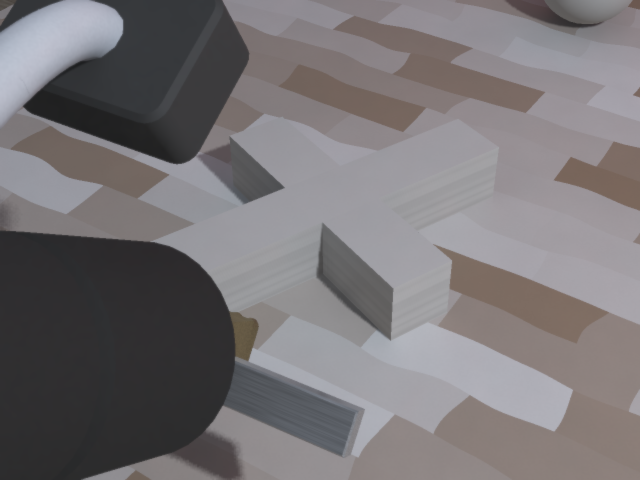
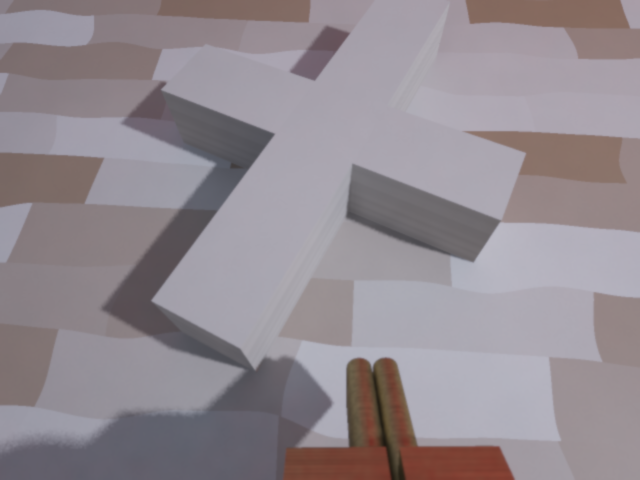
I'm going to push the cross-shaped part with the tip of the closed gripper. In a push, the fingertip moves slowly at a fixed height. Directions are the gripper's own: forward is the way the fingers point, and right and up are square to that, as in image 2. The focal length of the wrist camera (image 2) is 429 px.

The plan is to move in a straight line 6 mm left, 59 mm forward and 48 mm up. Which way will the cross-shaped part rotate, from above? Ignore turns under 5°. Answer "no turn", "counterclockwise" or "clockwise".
no turn

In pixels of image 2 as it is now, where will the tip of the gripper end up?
(337, 140)

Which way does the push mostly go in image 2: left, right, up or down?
up

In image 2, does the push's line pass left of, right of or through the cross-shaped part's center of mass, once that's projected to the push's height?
Through it

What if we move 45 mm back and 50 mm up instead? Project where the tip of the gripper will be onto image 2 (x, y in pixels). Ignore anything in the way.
(433, 291)

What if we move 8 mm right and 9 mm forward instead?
(398, 360)
